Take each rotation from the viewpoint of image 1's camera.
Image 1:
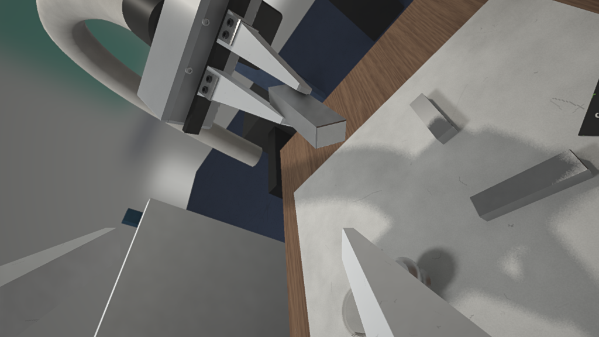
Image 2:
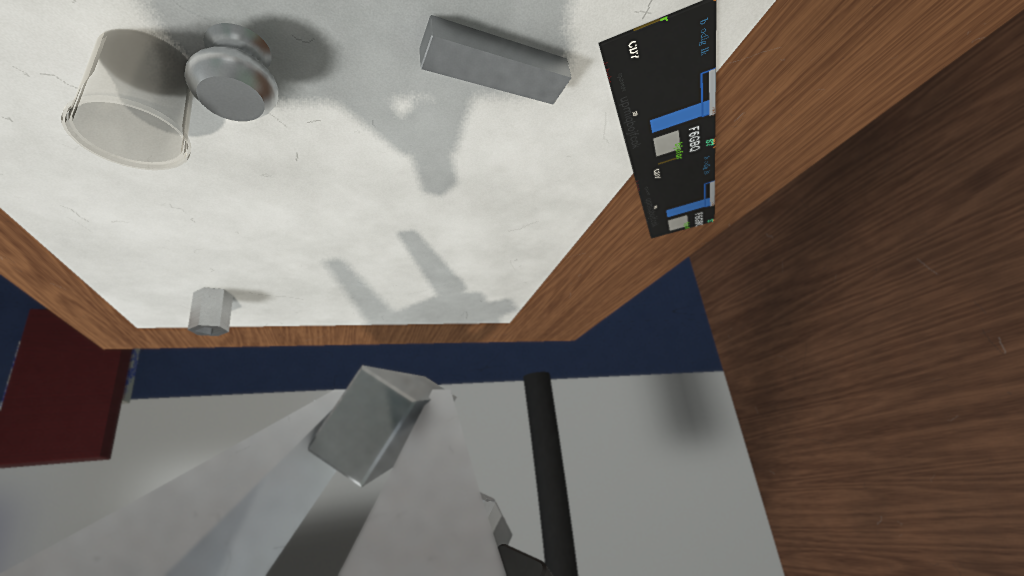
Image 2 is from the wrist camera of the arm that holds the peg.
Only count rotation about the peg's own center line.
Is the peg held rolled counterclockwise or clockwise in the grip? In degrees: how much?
31.6° counterclockwise
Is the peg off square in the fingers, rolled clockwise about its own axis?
no
